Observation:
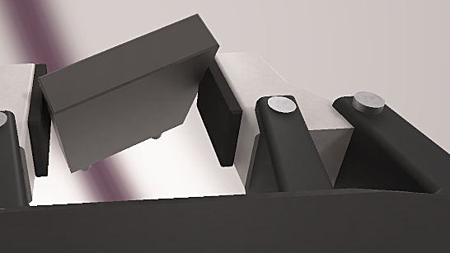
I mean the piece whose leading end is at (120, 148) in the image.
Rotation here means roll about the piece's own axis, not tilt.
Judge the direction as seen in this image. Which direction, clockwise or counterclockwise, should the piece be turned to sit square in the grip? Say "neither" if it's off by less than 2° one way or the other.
Clockwise

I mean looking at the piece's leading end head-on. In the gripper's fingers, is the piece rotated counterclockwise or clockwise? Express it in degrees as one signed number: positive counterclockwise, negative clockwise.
-20.7

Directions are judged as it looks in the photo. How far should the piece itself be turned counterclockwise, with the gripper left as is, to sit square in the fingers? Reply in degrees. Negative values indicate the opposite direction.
-20.7

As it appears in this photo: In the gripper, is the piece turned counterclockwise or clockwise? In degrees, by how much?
Counterclockwise, 20.7°
